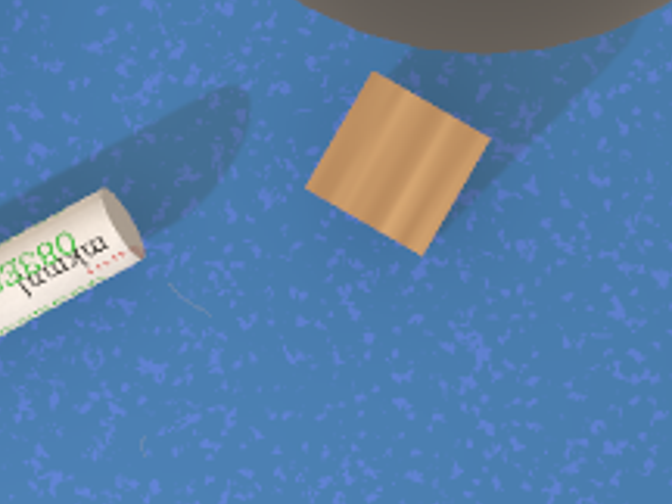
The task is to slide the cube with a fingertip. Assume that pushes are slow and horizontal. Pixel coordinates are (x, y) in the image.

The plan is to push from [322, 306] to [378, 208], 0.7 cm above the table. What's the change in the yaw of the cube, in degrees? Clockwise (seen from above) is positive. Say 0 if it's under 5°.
0

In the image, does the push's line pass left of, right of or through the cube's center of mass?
Through it

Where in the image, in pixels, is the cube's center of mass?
[400, 165]

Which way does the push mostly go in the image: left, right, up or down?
up
